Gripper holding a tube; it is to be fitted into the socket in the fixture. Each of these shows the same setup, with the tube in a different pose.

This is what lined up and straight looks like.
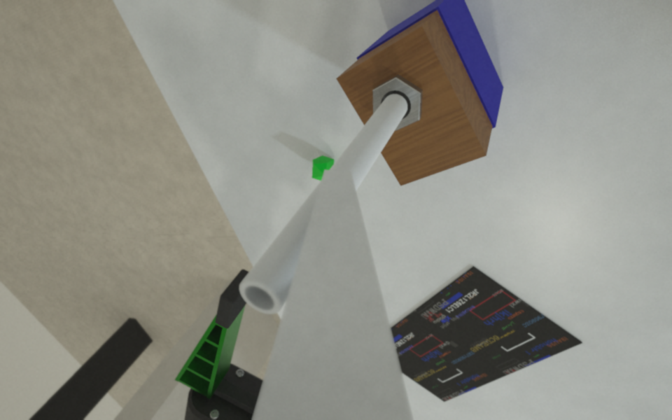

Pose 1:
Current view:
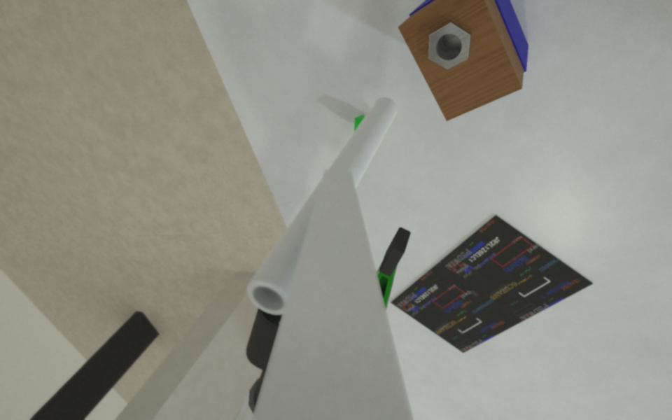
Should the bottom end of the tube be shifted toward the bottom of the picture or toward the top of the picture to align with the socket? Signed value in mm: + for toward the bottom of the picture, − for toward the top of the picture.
-10
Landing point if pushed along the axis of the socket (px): x=418, y=64
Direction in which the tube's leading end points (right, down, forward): [0.32, -0.56, 0.76]

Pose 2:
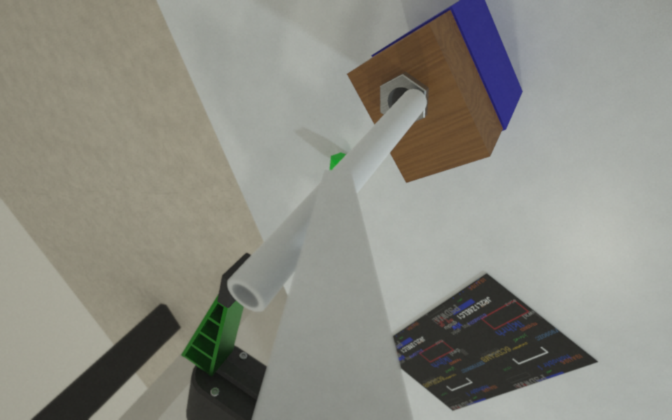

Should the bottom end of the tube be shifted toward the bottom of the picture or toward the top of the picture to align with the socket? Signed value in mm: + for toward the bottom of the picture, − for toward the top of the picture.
+3
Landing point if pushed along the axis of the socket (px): x=418, y=97
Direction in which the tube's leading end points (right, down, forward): [0.47, -0.58, 0.67]

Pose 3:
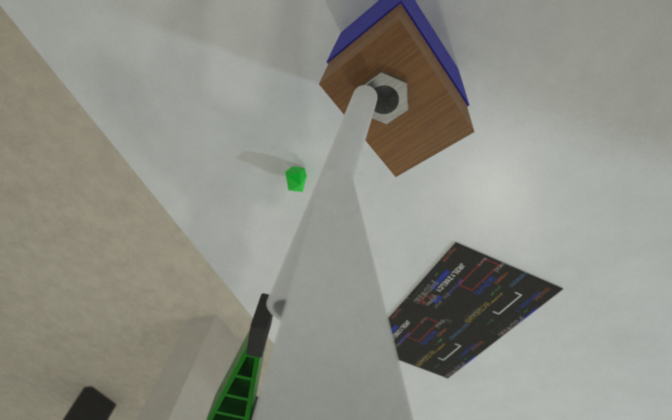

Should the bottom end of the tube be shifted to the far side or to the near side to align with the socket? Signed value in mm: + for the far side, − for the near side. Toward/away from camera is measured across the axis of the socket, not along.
+2
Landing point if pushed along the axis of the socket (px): x=365, y=93
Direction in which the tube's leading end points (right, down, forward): [0.20, -0.63, 0.75]

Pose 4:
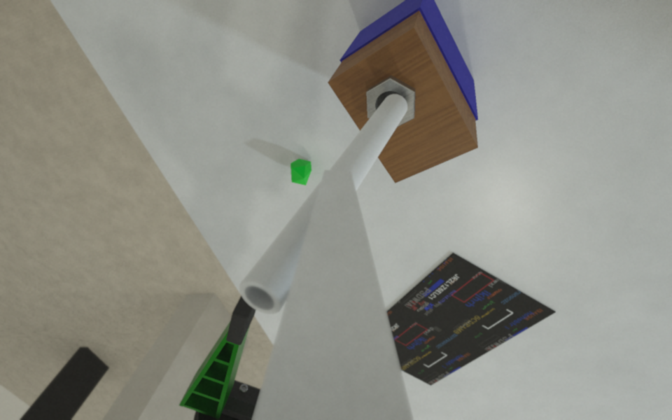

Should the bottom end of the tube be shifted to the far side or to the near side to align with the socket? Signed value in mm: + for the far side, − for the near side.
+2
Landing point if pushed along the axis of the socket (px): x=396, y=102
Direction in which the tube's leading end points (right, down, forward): [0.38, -0.57, 0.73]

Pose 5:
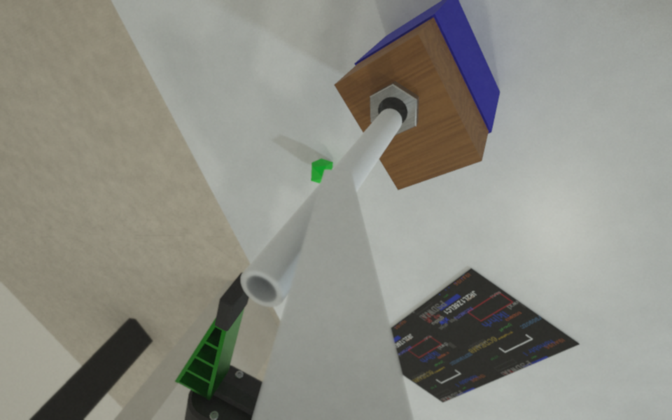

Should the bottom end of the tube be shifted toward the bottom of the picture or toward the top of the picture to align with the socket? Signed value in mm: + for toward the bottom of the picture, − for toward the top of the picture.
-4
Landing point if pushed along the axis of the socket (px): x=390, y=119
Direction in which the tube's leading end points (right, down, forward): [0.35, -0.50, 0.79]

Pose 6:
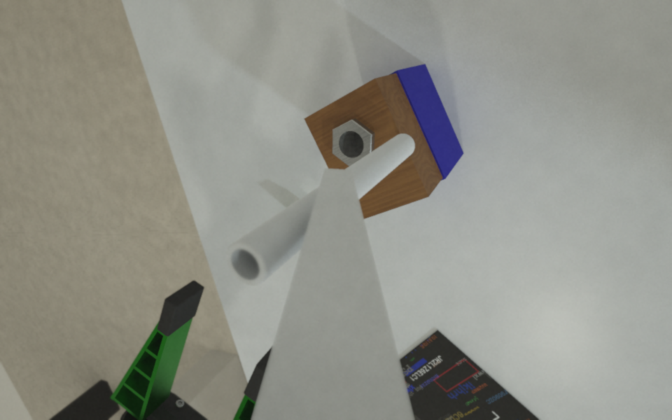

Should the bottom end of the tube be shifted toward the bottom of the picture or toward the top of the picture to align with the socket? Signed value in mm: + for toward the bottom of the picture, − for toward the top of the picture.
+3
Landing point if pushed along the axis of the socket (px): x=405, y=143
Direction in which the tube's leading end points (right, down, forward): [0.44, -0.36, 0.82]
